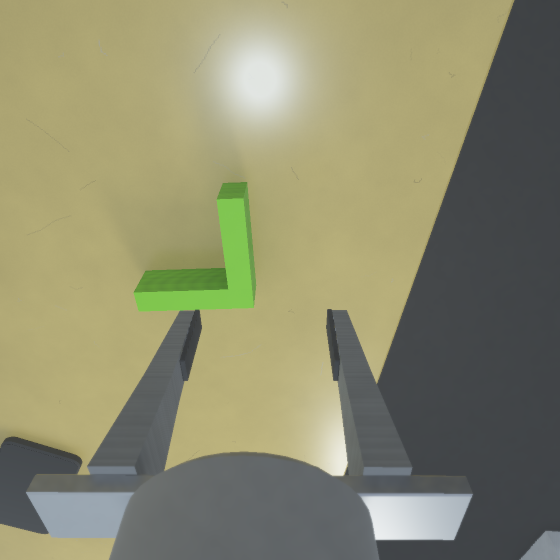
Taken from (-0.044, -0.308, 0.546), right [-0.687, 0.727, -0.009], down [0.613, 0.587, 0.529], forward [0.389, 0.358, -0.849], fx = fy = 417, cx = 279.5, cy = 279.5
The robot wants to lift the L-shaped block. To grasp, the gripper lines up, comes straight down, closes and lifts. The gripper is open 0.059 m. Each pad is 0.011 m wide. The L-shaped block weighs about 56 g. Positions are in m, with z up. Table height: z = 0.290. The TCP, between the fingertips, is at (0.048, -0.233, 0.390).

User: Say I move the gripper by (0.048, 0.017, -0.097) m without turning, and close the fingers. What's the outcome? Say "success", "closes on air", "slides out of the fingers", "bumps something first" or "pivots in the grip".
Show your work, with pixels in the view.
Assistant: Open fingertips: (201, 288) and (282, 288)
Their height above the table: 0.003 m
Way in: a finger hits the L-shaped block at (194, 309).
Answer: bumps something first

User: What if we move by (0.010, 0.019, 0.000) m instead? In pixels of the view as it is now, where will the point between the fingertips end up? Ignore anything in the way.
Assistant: (279, 351)

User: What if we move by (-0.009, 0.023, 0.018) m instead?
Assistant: (313, 360)

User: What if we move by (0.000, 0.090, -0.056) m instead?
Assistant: (367, 342)

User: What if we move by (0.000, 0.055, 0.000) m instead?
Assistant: (342, 377)

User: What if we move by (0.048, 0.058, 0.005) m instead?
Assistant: (282, 432)

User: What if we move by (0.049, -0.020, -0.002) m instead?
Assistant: (169, 350)

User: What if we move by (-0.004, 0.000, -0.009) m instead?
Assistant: (270, 301)
